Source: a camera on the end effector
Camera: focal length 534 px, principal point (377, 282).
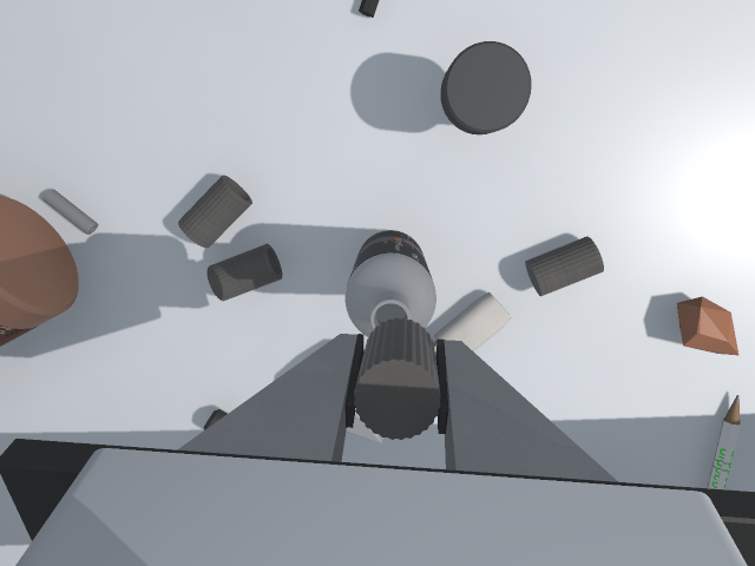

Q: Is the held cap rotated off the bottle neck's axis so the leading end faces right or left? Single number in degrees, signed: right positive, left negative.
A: 2.1
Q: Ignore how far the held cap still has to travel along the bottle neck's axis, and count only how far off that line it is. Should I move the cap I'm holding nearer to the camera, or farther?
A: I should move it nearer.
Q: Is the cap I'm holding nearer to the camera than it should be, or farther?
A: It's farther than it should be.
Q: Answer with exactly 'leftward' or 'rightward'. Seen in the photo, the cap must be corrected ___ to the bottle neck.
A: leftward
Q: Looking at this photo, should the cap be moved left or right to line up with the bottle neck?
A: It should be moved left.
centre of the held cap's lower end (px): (399, 350)
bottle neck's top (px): (390, 319)
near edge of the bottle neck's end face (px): (390, 299)
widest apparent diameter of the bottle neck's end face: 41 px
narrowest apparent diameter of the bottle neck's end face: 39 px
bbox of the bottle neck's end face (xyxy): [370, 299, 411, 339]
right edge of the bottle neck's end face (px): (411, 319)
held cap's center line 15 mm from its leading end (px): (398, 373)
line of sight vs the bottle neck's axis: 16.5°
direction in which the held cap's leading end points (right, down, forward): [0.06, -0.22, 0.97]
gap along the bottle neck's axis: 26 mm
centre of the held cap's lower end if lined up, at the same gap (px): (390, 348)
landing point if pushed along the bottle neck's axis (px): (398, 321)
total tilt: 2.1°
